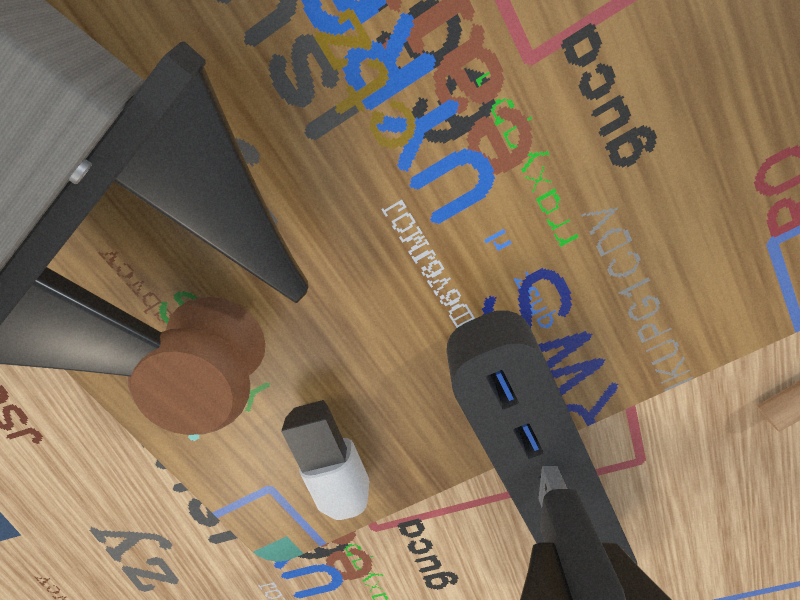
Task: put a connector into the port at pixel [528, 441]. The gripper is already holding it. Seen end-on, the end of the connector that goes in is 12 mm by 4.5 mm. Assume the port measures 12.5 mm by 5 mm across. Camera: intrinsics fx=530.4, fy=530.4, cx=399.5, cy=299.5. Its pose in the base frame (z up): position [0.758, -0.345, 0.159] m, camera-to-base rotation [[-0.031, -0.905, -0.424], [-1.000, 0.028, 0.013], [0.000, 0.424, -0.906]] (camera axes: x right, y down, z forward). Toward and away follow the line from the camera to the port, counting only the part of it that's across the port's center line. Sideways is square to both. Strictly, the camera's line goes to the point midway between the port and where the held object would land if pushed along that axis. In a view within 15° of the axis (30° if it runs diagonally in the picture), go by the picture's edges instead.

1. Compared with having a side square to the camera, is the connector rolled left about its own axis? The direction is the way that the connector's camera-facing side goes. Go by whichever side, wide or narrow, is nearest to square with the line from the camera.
No

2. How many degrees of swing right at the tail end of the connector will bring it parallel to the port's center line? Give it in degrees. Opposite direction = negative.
-2

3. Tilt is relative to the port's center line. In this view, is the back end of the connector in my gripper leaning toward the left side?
No

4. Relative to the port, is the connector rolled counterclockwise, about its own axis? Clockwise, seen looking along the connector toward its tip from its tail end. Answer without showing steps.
No

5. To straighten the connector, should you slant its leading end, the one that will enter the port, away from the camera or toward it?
toward

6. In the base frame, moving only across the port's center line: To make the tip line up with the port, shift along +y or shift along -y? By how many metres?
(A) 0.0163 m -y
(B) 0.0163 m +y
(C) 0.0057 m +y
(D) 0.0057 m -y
C

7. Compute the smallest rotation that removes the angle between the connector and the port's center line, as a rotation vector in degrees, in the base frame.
[0, -5, 0]

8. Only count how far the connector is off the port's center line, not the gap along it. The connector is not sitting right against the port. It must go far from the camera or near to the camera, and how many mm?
Near to the camera, by 13.6 mm.

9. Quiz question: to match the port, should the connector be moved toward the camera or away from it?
Toward it

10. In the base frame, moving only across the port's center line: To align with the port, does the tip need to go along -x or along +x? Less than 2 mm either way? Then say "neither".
+x

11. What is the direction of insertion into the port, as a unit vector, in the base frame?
[0.00, 0.00, -1.00]

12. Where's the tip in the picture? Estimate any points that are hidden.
(547, 482)

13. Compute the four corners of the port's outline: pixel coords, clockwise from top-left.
(512, 429), (529, 422), (544, 453), (528, 459)

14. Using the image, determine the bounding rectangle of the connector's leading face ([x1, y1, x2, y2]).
[538, 465, 557, 498]

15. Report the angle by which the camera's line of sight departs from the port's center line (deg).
42

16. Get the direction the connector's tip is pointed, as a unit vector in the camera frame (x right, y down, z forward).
[0.00, -0.34, 0.94]

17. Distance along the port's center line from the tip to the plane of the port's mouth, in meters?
0.0035 m

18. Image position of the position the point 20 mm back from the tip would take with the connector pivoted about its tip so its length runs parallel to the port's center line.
(567, 539)

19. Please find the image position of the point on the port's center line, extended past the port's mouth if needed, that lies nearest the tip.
(531, 449)

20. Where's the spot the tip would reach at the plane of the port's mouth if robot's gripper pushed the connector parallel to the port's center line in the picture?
(544, 473)

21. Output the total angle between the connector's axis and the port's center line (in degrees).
5
